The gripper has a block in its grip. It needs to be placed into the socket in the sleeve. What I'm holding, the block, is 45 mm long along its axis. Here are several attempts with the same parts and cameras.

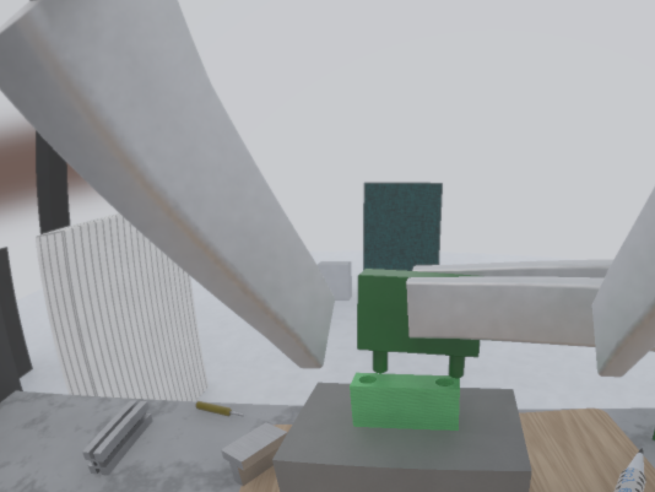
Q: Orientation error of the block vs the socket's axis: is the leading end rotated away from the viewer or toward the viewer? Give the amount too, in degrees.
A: 2° toward

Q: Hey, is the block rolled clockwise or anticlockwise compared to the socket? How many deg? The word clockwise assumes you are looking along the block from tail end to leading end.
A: 0°

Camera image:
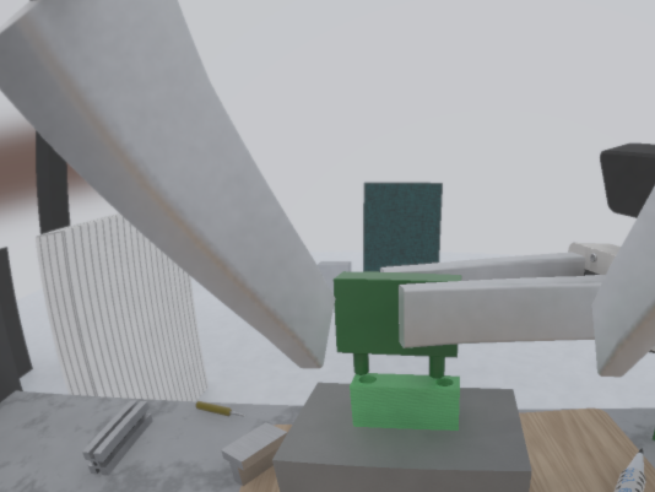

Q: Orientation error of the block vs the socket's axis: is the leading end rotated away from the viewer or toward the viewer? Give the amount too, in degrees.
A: 1° toward

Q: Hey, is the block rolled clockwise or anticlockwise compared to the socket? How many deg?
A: 1° clockwise

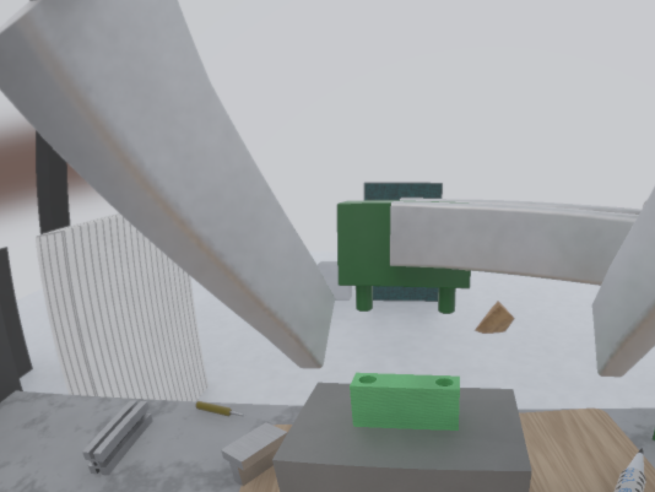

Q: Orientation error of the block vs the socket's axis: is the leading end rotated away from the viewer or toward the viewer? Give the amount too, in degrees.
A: 0°

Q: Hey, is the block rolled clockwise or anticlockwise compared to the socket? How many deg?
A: 0°

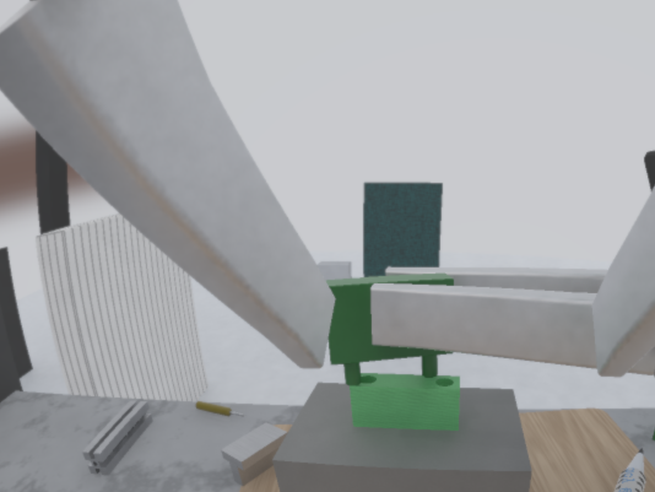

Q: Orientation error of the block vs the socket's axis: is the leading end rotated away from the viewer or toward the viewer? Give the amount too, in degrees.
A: 3° toward

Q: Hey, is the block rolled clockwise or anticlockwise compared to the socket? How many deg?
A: 16° anticlockwise

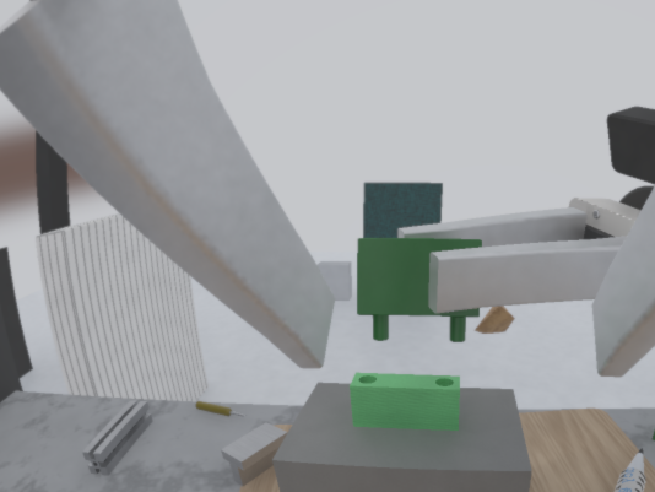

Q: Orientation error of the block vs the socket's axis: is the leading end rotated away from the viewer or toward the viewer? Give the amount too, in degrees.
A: 10° toward

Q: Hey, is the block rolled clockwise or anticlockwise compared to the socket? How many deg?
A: 1° clockwise

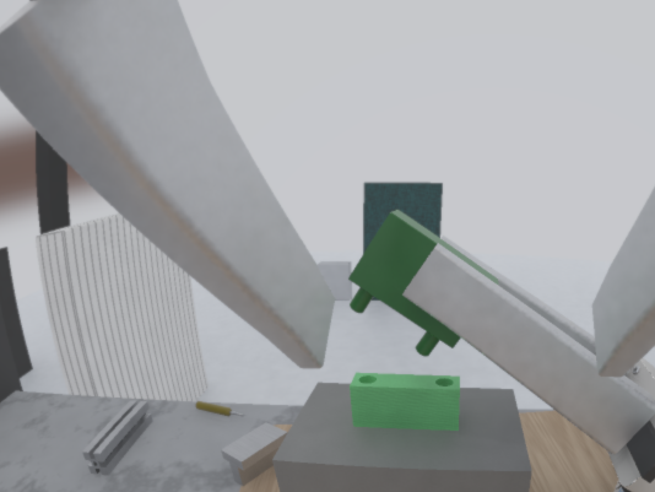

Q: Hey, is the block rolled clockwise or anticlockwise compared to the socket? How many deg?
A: 3° clockwise

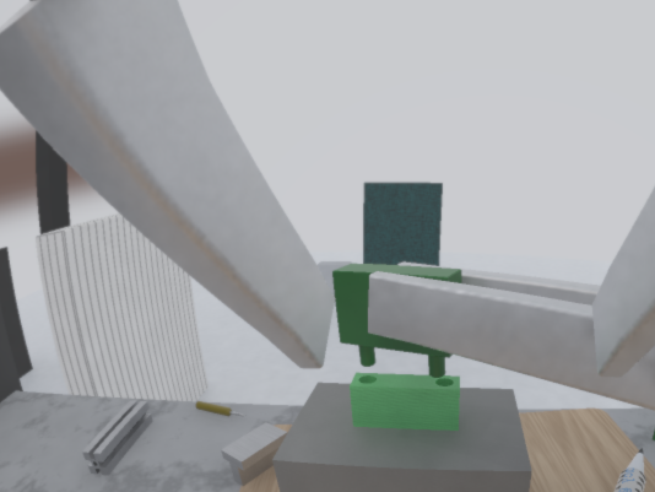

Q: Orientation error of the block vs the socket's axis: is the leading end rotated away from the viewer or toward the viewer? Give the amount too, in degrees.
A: 1° away

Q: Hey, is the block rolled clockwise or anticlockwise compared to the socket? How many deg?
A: 21° clockwise
